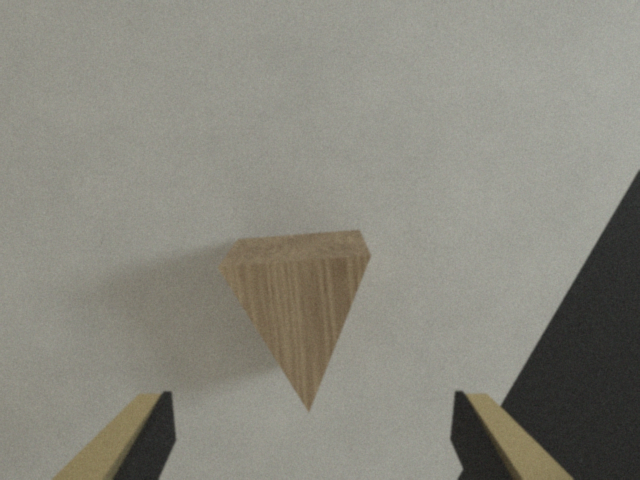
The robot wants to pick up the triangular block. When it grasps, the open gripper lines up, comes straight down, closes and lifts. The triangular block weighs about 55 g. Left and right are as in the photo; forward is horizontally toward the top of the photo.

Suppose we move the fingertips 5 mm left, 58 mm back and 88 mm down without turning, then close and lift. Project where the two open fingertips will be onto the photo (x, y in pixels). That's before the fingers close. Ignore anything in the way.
(229, 400) and (379, 400)

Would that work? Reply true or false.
false
